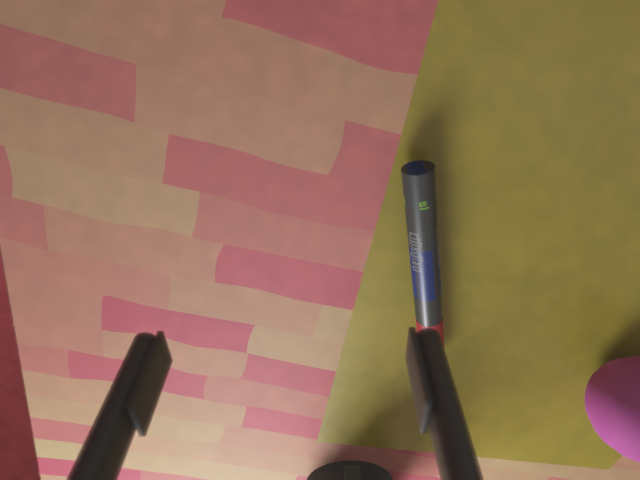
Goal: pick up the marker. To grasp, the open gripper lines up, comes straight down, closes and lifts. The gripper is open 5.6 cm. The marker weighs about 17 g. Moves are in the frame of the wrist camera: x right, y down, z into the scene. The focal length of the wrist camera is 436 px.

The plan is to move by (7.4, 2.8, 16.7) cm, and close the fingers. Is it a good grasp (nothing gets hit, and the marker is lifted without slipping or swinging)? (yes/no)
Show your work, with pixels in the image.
Open fingertips: (382, 325) and (473, 324)
Their height above the table: 0.7 cm
Way in: clear.
The fingers overlap it by 0.9 cm from their tips.
Width at the pads: 1.7 cm
Once gripped, the pads press on it about 5° from head-on.
Weight: about 17 g
Center of mass: (426, 279), 3.7 cm horizontally from the middle of where it's gripped
The pads can hold that.
Answer: yes
